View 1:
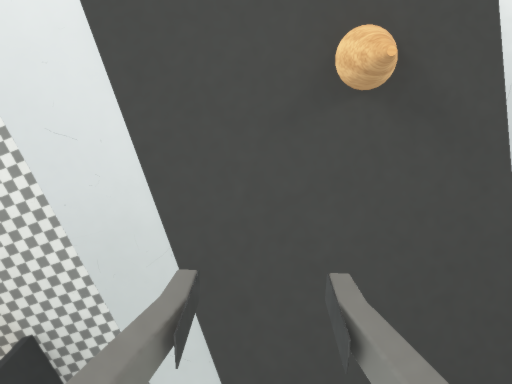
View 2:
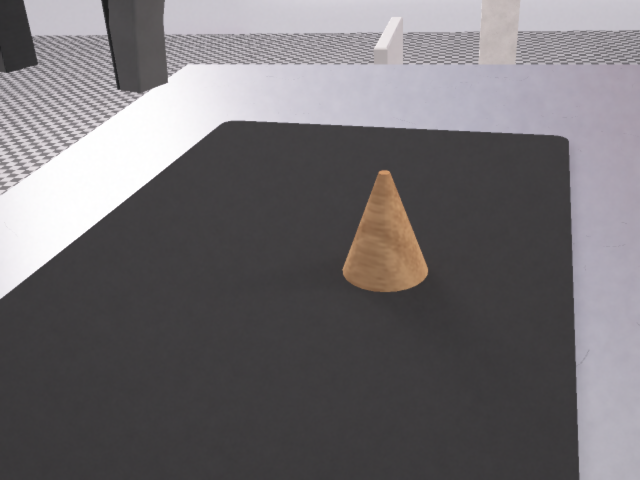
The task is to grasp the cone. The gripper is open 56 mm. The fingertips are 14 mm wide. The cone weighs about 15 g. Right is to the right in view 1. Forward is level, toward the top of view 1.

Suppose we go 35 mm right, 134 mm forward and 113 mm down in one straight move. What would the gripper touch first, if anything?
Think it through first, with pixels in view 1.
Path of the gripper's tip: (262, 285) to (320, 6)
Height above the table: 113 mm to 0 mm
After 121 mm, a finger hits the cone at (373, 63).
Answer: The cone
